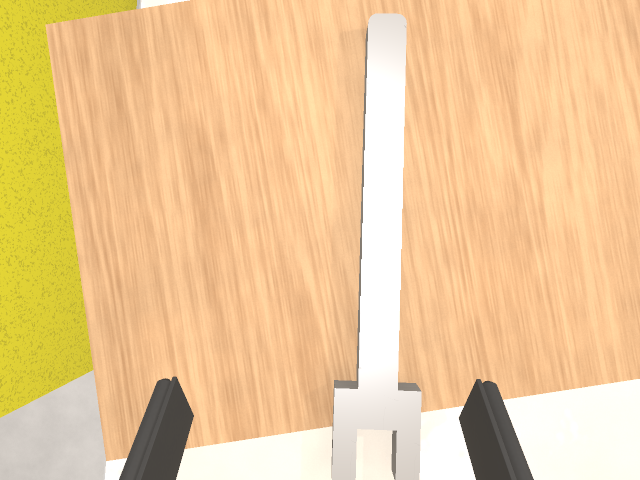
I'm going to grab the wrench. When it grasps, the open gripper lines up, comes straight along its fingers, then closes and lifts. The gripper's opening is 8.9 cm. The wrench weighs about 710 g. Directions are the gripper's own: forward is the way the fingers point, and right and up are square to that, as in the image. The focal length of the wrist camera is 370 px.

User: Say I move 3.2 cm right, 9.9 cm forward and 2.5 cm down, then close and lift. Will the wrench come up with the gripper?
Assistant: Yes.

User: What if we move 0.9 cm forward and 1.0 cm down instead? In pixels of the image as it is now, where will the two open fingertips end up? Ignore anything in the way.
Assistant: (200, 388) and (452, 390)

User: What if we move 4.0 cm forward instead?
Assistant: (215, 302) and (436, 303)

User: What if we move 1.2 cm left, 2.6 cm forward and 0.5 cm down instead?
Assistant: (179, 337) and (412, 339)

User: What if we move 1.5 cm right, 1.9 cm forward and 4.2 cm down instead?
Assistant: (256, 406) and (465, 408)
